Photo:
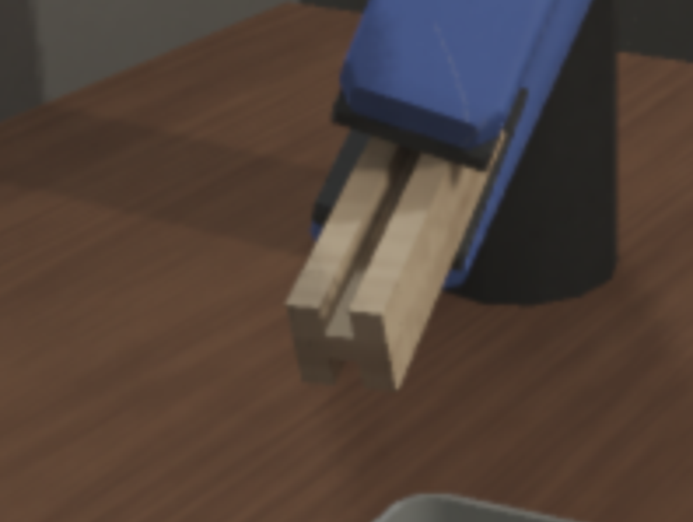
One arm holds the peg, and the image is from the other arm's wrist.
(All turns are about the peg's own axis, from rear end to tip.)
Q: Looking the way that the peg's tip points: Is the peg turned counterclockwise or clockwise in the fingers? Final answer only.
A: Clockwise
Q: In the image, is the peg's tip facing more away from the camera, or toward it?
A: Toward
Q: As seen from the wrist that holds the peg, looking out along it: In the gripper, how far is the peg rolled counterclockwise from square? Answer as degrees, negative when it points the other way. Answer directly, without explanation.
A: -18.8
